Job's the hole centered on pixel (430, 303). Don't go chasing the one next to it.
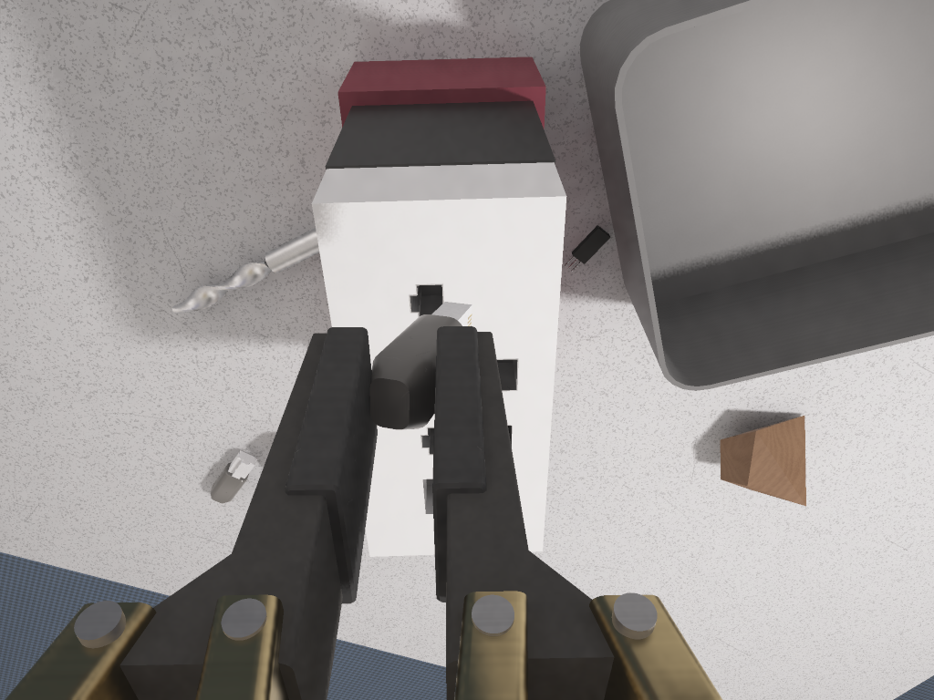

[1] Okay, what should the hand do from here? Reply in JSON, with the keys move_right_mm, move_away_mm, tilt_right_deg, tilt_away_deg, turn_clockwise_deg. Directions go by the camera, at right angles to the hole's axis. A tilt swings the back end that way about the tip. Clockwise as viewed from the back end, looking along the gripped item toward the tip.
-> {"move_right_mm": -7.3, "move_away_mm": 15.0, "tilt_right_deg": 17, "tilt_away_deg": 14, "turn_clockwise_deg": -2}
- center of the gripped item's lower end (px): (458, 326)
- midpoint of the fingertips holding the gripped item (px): (405, 383)
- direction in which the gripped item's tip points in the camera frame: [0.26, -0.35, 0.90]
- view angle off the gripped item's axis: 25°
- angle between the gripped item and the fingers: 22°
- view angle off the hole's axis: 31°
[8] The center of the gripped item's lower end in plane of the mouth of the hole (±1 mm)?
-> no
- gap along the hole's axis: 35 mm
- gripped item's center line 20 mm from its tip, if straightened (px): (459, 377)
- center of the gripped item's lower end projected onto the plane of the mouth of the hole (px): (457, 258)
